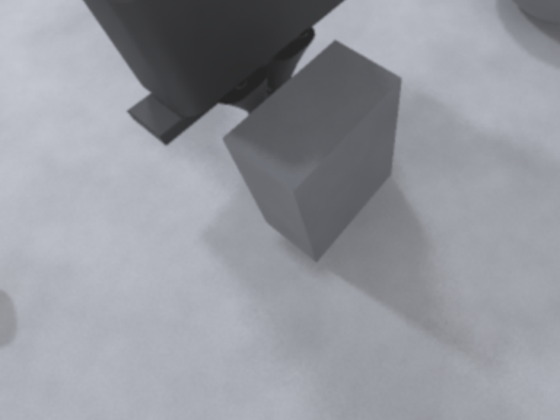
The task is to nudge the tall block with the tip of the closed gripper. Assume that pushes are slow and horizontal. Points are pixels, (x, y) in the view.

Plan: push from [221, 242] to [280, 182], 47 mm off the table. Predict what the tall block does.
It slides along with almost no turn.
